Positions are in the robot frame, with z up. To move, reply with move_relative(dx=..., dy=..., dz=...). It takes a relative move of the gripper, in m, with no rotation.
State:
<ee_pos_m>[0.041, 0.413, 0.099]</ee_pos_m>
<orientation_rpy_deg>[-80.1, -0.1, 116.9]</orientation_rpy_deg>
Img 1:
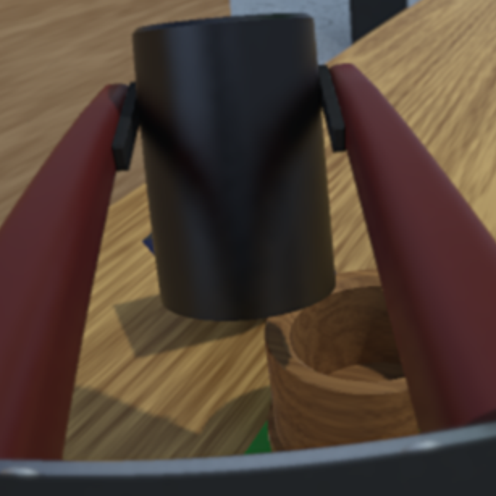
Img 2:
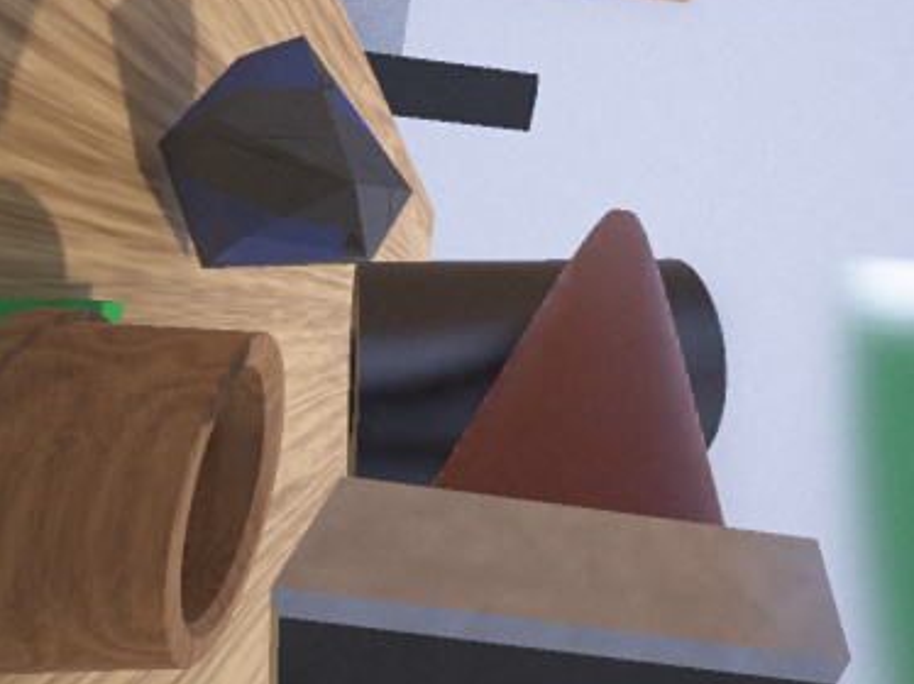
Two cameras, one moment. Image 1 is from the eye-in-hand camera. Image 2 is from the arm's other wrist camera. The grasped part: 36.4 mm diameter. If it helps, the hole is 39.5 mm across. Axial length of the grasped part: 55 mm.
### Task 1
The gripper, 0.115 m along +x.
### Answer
move_relative(dx=0.115, dy=0.000, dz=0.000)
